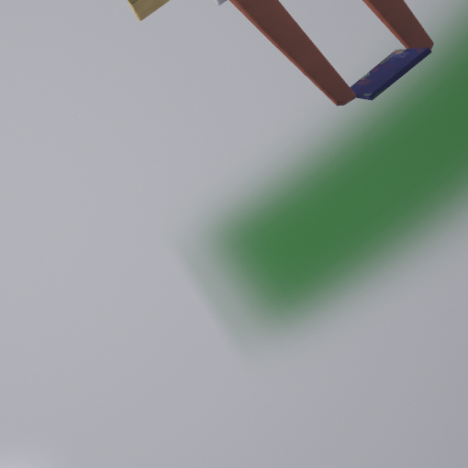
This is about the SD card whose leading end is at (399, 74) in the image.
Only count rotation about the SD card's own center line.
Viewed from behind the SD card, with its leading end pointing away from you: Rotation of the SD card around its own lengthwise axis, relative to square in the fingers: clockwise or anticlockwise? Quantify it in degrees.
clockwise, 9 deg

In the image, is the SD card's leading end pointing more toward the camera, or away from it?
toward

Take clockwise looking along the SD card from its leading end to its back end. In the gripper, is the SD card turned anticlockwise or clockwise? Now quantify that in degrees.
anticlockwise, 9 deg
